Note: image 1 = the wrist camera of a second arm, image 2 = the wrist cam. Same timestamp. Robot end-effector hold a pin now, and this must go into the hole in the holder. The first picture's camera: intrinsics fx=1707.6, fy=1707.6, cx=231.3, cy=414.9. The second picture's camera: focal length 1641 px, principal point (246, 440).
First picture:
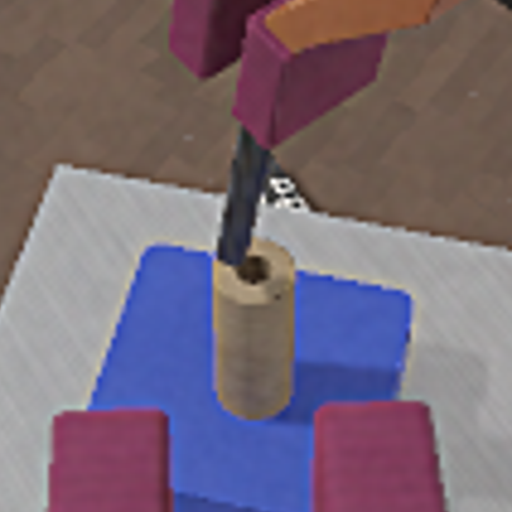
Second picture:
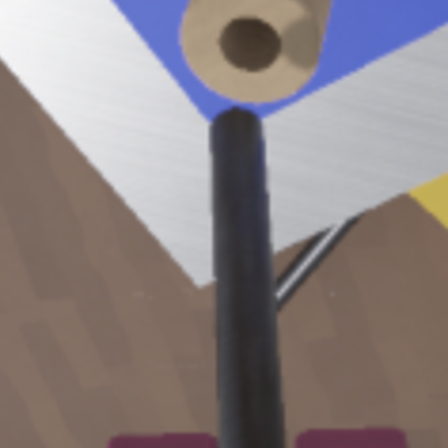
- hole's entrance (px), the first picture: (253, 269)
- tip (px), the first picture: (232, 252)
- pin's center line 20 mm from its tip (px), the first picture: (244, 191)
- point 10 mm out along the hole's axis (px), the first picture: (253, 234)
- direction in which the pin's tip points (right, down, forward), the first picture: [-0.10, 0.42, 0.90]
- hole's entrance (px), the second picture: (250, 44)
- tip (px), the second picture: (236, 130)
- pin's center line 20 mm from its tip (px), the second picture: (242, 249)
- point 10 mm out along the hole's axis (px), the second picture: (235, 96)
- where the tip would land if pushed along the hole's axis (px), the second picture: (249, 83)
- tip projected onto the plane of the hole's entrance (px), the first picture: (232, 283)
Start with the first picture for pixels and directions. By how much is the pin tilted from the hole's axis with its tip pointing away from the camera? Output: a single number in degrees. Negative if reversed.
8
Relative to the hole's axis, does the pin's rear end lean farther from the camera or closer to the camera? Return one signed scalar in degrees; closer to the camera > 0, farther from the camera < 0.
8
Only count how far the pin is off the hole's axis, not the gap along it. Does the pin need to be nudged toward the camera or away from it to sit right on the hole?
Away from it
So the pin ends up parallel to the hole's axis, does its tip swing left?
no
